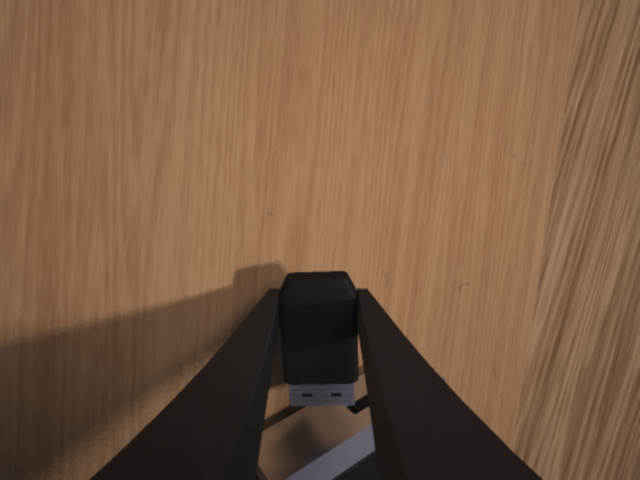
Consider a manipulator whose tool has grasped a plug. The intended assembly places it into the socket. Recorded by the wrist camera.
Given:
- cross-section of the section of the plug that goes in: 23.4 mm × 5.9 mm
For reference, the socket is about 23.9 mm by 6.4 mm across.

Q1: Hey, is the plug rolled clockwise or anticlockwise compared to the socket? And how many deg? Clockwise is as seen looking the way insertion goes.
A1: 32° clockwise
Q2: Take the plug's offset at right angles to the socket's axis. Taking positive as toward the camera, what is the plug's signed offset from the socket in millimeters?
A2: +10.7 mm
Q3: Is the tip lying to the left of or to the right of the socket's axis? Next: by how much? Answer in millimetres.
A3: 19.8 mm left
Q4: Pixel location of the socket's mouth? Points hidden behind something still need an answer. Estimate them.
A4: (374, 395)
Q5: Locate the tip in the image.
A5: (322, 401)
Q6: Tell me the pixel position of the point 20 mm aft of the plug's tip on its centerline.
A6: (320, 352)
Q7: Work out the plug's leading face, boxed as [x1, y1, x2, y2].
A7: [289, 395, 355, 406]
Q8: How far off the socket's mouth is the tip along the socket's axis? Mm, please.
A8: 11.0 mm
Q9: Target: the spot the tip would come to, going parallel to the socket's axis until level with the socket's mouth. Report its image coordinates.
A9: (328, 425)
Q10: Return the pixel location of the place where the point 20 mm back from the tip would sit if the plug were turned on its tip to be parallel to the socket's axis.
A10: (310, 353)
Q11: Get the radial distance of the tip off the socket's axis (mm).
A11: 22.5
